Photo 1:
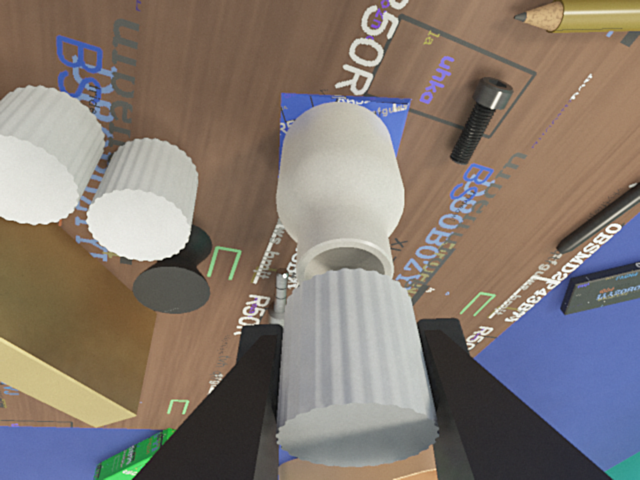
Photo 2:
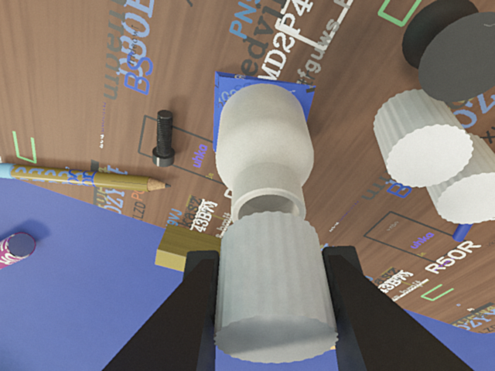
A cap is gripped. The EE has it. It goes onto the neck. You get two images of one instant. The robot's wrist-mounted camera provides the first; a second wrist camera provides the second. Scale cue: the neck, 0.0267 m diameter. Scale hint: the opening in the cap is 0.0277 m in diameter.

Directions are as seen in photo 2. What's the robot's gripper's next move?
It's lined up and straight, so guide it straight on.
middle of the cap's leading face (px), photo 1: [347, 311]
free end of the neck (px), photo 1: [344, 275]
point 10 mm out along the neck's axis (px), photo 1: [346, 304]
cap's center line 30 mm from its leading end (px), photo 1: [356, 435]
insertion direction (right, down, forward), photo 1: [0.00, -0.68, 0.73]
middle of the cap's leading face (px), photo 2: [269, 243]
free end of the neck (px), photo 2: [268, 216]
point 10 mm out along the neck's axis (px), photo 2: [270, 238]
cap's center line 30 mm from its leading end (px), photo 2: [275, 338]
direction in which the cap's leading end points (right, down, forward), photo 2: [0.00, -0.68, 0.74]
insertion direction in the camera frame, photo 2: [0.00, -0.68, 0.74]
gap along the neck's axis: 12 mm
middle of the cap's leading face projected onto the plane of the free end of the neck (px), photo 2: [267, 216]
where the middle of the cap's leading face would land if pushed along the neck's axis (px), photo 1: [345, 275]
